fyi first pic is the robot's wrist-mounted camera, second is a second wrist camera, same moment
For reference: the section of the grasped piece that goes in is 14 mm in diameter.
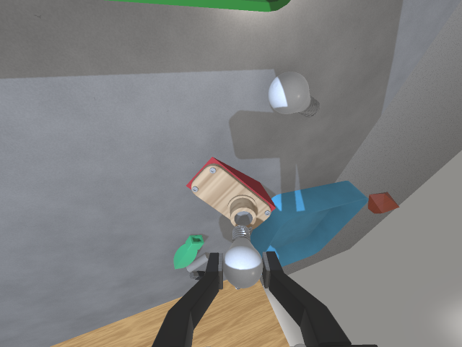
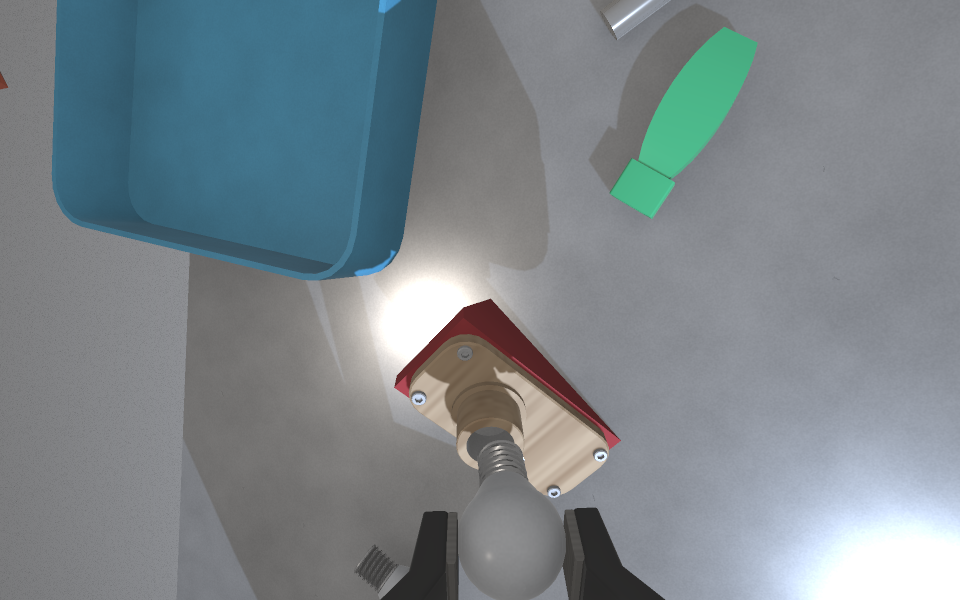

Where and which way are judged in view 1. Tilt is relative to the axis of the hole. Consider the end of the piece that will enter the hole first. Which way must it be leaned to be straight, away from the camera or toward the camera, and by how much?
Away from the camera, 2°
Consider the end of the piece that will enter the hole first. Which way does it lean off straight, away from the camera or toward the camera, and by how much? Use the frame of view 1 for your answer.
Toward the camera, 2°
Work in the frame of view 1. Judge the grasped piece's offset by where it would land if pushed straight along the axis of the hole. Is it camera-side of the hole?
No.
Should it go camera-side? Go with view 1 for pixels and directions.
Yes.
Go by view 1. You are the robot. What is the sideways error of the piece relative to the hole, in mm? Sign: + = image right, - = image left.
-3.0 mm
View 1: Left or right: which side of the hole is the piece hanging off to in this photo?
left
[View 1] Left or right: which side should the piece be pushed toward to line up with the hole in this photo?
right
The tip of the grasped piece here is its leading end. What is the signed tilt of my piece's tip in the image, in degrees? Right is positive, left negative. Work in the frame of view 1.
2°
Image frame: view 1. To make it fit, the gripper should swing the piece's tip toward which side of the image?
Left
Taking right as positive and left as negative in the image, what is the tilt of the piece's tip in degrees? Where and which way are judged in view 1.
2°
